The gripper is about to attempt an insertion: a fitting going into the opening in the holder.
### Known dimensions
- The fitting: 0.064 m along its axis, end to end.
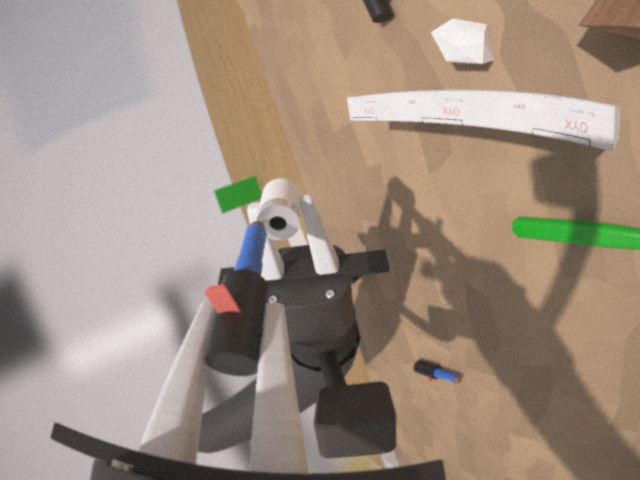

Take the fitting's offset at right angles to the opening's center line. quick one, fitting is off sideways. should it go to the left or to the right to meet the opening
to the right
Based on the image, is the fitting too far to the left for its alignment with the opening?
Yes
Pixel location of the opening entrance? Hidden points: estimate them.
(277, 223)
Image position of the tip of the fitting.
(257, 226)
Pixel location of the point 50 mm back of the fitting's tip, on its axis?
(238, 324)
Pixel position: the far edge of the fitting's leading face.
(256, 232)
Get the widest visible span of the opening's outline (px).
17 px
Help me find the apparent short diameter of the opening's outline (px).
13 px
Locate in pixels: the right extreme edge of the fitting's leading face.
(264, 227)
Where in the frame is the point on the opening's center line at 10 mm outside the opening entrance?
(275, 237)
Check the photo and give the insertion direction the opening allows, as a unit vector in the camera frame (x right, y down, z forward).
[-0.02, -0.67, 0.74]
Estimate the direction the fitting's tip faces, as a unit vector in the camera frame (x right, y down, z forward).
[-0.02, -0.67, 0.74]
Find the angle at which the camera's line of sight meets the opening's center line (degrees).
37.7°
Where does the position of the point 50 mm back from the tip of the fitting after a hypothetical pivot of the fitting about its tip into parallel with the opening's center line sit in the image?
(238, 324)
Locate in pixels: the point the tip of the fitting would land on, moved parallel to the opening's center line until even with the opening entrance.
(258, 221)
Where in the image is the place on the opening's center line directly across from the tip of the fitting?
(277, 228)
